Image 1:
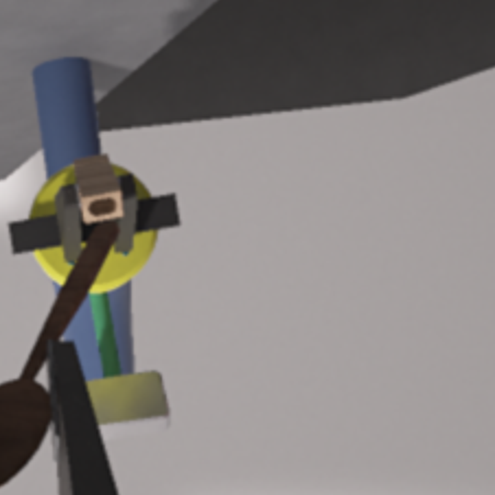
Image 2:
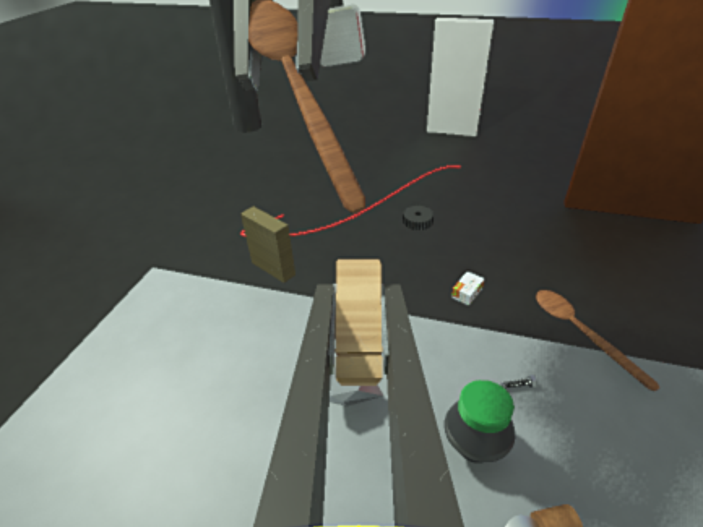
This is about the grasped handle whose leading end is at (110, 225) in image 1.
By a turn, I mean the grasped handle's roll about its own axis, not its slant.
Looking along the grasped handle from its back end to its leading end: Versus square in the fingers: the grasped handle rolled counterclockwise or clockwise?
counterclockwise

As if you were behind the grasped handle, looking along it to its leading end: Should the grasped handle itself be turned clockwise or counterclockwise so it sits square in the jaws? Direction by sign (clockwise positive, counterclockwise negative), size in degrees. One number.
18

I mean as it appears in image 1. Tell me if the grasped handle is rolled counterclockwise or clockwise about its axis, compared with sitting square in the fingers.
counterclockwise
